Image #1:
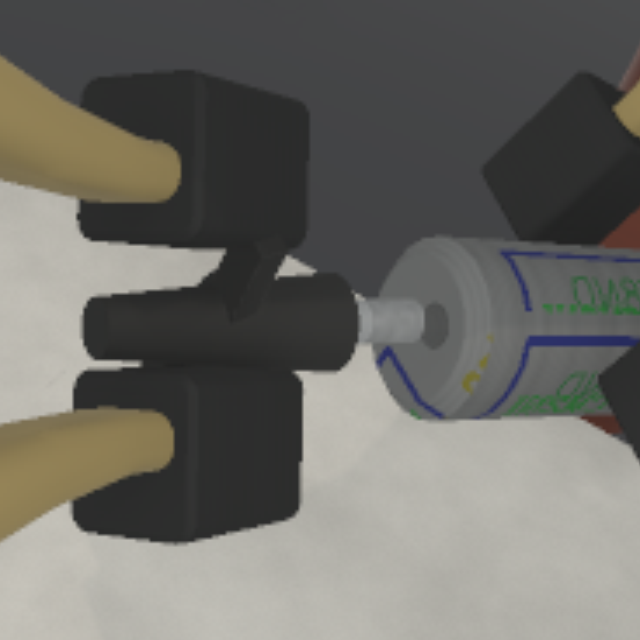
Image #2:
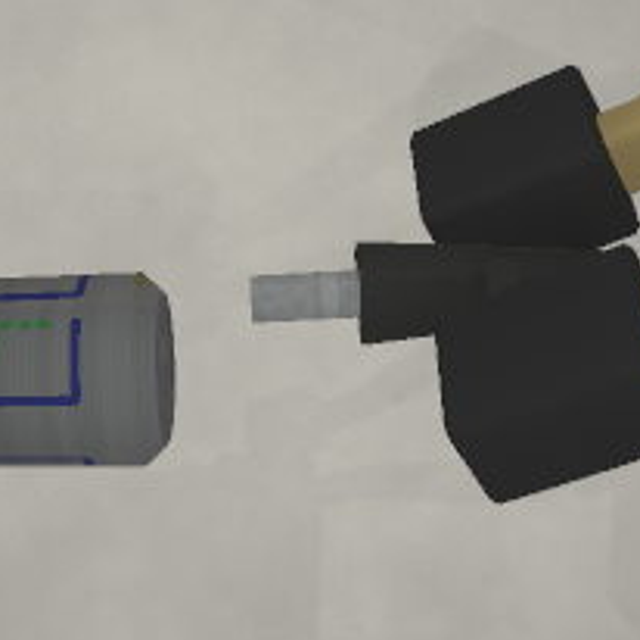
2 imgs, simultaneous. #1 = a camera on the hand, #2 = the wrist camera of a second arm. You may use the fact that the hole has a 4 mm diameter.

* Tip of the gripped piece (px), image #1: (411, 320)
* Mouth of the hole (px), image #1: (434, 325)
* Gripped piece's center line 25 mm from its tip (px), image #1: (136, 327)
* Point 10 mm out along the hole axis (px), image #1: (341, 324)
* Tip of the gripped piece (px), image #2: (251, 299)
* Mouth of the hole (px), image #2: (162, 351)
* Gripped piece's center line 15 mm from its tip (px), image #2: (448, 288)
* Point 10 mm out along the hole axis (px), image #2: (288, 347)
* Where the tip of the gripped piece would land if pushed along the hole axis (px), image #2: (153, 302)
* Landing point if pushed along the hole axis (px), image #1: (480, 321)
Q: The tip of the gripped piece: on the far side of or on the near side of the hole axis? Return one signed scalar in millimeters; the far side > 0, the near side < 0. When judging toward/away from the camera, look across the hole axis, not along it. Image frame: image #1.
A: -6.0
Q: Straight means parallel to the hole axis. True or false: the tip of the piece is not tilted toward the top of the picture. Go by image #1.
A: False
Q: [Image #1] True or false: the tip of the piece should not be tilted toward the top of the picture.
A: True
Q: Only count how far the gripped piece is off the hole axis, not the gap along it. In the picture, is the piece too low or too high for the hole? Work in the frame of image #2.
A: It's too high in the picture.
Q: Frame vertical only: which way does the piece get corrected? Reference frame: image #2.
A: Toward the bottom
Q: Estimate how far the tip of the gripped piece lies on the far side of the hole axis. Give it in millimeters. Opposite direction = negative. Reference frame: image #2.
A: -4.8
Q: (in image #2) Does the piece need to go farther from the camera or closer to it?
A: Farther from the camera, by 4.8 mm.
